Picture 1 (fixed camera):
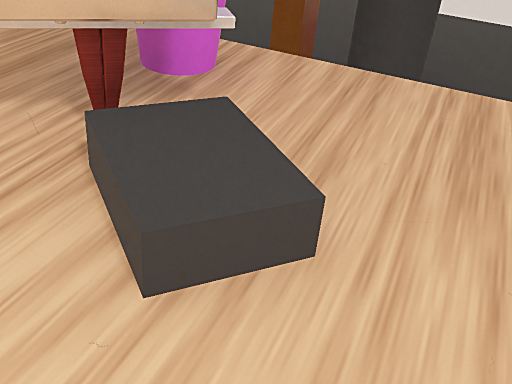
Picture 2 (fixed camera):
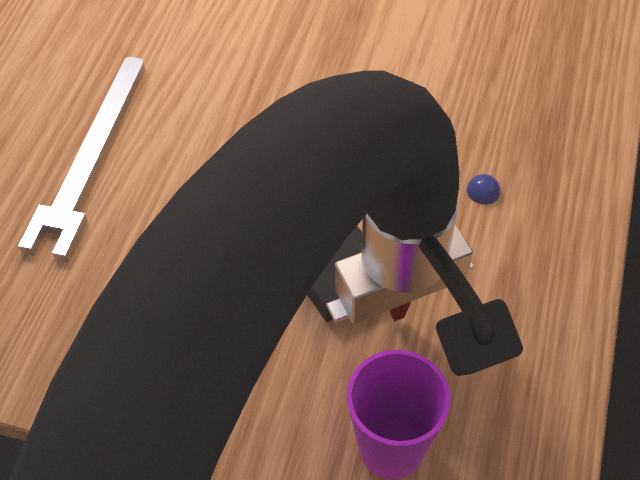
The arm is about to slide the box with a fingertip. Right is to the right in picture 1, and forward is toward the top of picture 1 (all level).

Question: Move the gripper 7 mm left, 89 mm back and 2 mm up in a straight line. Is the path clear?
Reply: No
